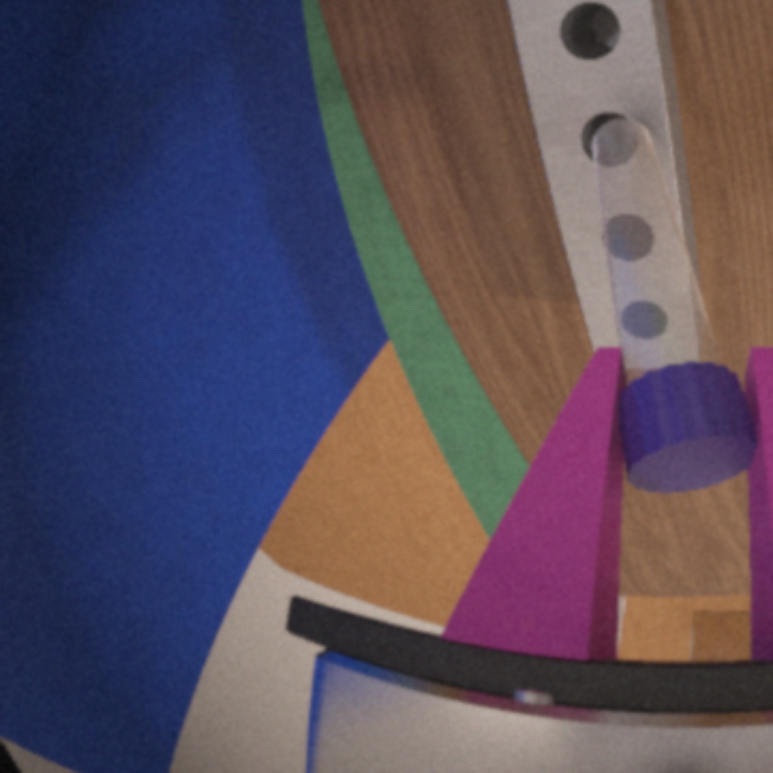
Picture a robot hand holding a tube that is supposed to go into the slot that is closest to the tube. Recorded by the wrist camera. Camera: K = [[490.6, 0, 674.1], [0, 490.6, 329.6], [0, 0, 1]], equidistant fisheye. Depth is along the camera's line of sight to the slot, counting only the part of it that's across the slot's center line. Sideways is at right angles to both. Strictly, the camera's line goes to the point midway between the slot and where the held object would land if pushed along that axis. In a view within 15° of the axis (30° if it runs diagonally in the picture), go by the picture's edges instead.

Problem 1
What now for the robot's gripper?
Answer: Tilt the tube's rear end 20° to the left and 2° nearer to the camera, pivoting on its tip. Move the tube 3.4 mm to the left and 5.7 mm further from the camera. Then slide it straight in.
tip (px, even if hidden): [621, 142]
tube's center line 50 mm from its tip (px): [647, 259]
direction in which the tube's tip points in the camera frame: [-0.19, -0.77, 0.61]
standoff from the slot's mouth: 12.8 mm
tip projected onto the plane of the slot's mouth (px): [628, 131]
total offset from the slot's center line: 6.6 mm
